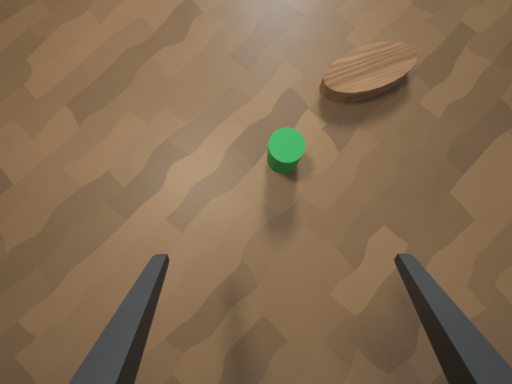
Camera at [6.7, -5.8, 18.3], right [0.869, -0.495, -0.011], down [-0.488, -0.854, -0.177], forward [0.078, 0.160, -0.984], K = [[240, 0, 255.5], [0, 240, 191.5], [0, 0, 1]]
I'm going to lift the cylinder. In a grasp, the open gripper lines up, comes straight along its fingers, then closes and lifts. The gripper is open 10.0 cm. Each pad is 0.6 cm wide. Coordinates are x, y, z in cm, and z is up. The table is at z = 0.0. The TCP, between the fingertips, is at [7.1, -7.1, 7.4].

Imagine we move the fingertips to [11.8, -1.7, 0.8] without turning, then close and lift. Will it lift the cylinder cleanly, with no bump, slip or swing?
Yes
